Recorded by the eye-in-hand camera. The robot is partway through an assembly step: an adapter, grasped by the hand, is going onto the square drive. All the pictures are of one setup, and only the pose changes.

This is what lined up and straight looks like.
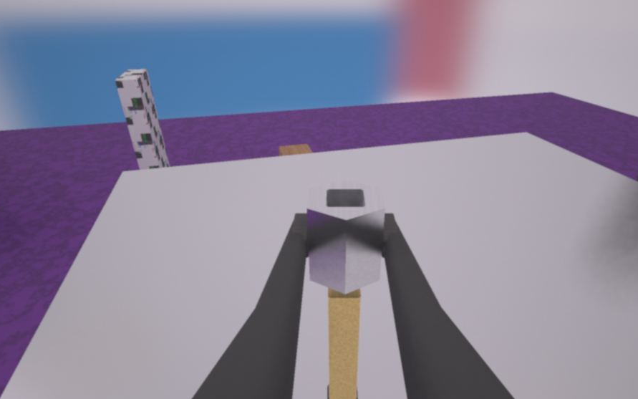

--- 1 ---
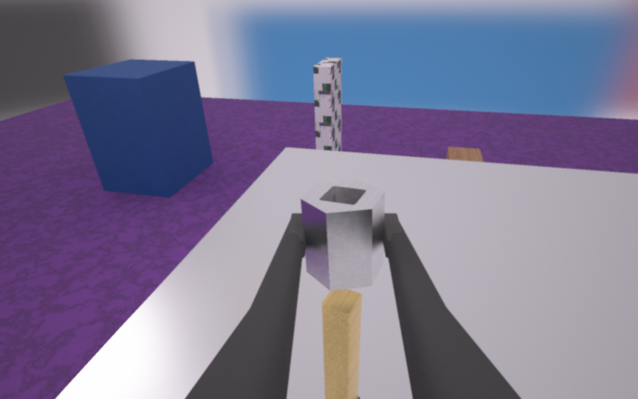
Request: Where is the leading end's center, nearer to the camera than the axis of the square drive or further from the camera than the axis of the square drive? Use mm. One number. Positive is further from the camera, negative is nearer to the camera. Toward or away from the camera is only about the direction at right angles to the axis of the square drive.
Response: -1

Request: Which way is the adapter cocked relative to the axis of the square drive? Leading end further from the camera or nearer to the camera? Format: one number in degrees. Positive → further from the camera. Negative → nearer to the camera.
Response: -4

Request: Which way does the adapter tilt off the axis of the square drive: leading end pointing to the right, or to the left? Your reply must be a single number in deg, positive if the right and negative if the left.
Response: 2
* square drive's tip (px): x=342, y=298

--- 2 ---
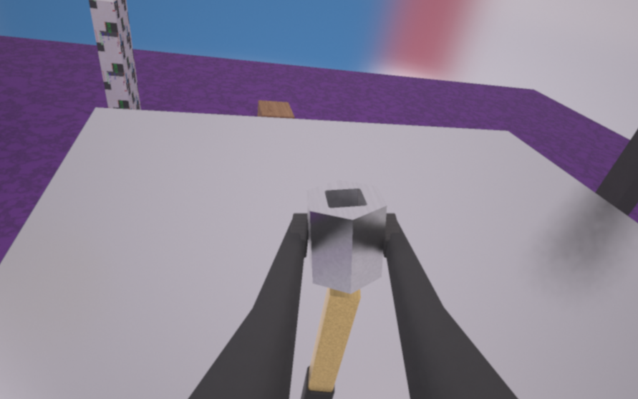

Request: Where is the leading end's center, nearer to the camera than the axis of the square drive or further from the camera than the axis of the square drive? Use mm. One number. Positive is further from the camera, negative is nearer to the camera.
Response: -4

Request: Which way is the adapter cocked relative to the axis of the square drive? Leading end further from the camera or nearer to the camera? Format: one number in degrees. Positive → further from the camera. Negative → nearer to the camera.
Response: -3

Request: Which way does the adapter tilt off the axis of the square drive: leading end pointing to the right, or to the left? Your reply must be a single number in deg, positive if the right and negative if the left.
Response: 10
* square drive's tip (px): x=345, y=285

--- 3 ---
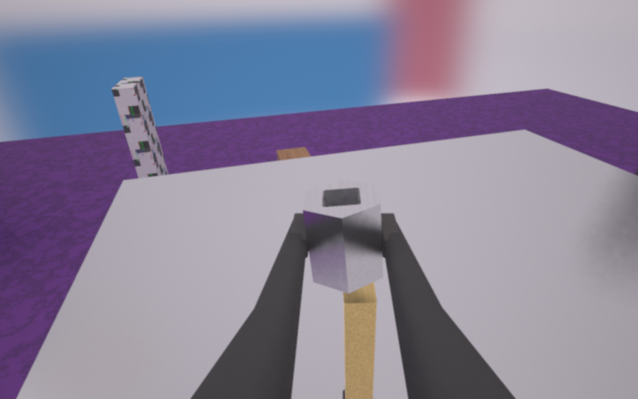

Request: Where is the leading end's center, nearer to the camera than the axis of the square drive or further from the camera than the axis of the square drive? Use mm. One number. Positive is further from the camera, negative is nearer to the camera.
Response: 1

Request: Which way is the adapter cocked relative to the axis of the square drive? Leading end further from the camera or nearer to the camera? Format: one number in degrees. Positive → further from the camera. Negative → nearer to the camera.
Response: -1

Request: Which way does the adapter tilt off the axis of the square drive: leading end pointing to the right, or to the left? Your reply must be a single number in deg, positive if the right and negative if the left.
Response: 4
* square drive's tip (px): x=359, y=291

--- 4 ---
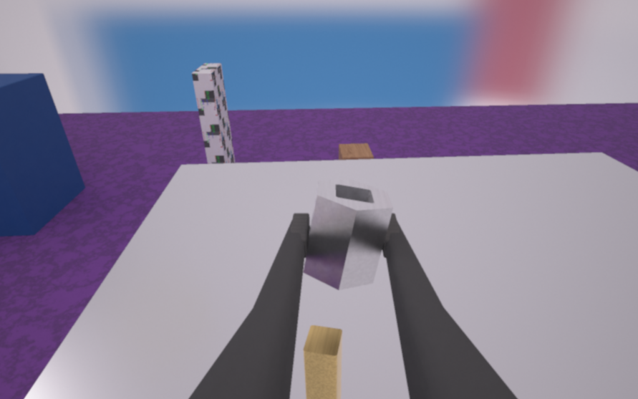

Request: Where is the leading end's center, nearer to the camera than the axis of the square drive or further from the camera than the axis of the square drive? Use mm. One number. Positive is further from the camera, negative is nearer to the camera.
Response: 14

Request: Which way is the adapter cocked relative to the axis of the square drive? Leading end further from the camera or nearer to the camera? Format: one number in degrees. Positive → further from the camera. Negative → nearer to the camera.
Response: -7

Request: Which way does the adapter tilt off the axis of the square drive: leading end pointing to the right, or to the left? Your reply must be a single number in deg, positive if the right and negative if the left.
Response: -10
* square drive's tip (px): x=323, y=339

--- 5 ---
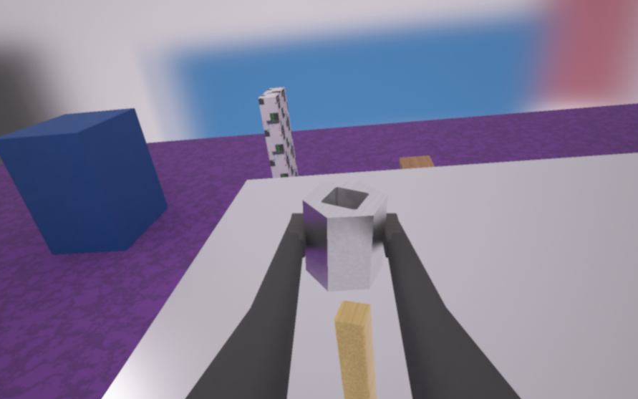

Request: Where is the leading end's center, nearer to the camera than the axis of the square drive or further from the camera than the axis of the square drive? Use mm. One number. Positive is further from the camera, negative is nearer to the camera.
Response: -1

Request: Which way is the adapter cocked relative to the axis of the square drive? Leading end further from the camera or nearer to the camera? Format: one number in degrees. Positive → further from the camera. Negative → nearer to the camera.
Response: 3

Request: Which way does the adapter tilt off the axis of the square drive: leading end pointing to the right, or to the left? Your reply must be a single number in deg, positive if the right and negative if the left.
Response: -5
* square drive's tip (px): x=352, y=312

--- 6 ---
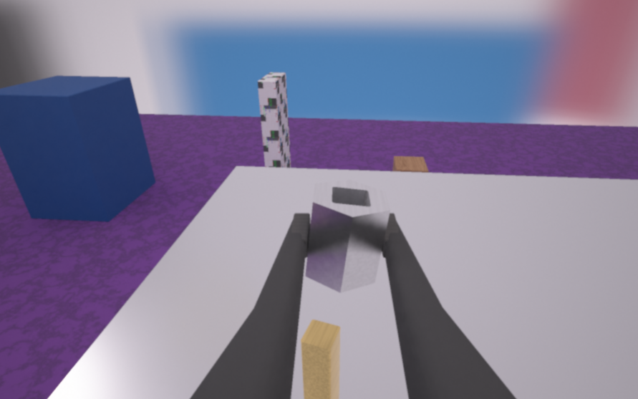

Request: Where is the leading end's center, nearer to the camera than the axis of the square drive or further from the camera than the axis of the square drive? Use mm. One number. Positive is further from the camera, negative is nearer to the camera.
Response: 7

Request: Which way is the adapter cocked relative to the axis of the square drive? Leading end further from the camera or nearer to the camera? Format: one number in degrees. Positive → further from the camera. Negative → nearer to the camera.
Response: -1

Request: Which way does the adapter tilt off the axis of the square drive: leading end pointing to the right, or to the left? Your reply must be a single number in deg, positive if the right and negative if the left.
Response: -6
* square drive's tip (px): x=320, y=333

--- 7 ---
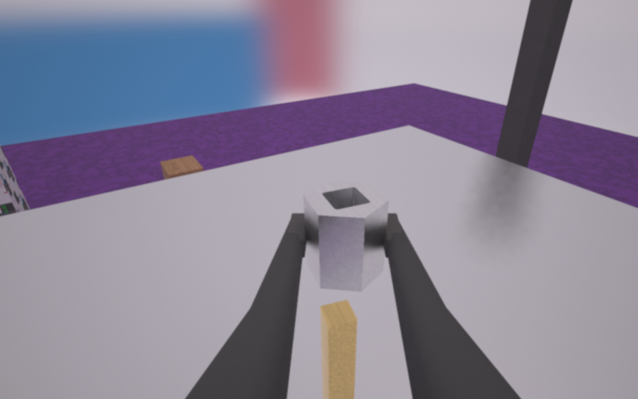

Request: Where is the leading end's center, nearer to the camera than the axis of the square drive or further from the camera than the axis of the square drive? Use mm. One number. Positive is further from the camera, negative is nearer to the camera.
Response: -1

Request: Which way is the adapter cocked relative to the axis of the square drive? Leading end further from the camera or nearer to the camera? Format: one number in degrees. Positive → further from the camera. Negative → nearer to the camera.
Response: 0

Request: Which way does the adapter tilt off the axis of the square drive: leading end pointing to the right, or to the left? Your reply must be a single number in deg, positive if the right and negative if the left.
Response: 0
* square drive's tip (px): x=338, y=313
